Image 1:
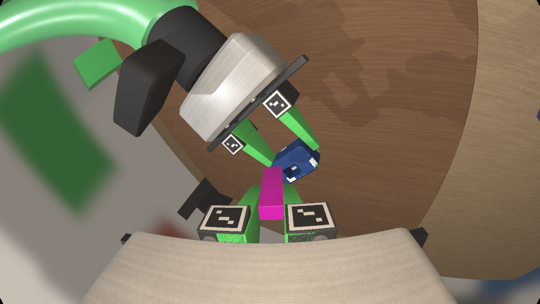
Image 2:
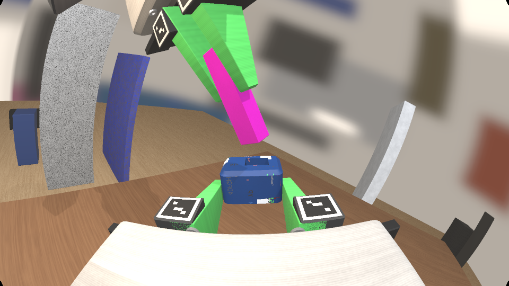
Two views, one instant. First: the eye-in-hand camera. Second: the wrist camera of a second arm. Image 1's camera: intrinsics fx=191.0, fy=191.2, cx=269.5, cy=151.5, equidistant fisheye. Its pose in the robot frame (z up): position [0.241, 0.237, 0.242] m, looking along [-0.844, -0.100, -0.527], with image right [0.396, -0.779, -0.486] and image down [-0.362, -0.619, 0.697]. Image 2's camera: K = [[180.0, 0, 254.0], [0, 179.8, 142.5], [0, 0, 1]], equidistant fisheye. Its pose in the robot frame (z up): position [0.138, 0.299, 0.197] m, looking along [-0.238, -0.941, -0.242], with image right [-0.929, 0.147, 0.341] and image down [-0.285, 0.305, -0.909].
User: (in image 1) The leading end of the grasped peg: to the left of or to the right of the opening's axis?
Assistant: left
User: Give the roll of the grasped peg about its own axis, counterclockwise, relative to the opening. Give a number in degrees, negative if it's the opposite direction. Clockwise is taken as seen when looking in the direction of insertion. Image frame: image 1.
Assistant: -39
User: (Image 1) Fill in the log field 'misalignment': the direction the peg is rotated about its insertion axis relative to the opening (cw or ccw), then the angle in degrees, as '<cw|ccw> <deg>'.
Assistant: cw 39
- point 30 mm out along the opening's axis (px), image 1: (283, 195)
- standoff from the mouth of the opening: 19.0 mm
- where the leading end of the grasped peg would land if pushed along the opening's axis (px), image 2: (256, 172)
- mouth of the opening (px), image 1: (292, 171)
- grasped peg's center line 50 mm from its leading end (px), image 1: (271, 212)
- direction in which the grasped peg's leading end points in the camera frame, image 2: [0.38, 0.89, 0.27]
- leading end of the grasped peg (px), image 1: (273, 172)
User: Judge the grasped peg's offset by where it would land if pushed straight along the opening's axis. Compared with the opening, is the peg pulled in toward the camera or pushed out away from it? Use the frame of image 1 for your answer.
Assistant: Pulled in
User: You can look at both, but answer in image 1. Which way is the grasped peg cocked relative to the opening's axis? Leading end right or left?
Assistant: left
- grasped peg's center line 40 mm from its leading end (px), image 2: (224, 67)
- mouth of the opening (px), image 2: (256, 161)
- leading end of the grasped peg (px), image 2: (255, 140)
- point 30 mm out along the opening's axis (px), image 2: (254, 114)
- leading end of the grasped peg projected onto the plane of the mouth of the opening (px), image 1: (279, 158)
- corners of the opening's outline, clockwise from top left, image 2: (245, 158), (267, 157), (268, 164), (244, 165)
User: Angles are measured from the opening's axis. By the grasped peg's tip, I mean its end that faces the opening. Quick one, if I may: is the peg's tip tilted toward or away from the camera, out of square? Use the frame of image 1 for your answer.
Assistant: Away
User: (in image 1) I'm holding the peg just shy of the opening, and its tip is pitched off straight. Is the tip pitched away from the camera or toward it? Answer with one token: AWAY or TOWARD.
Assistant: AWAY
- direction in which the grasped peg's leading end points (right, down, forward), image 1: [0.04, -0.32, 0.95]
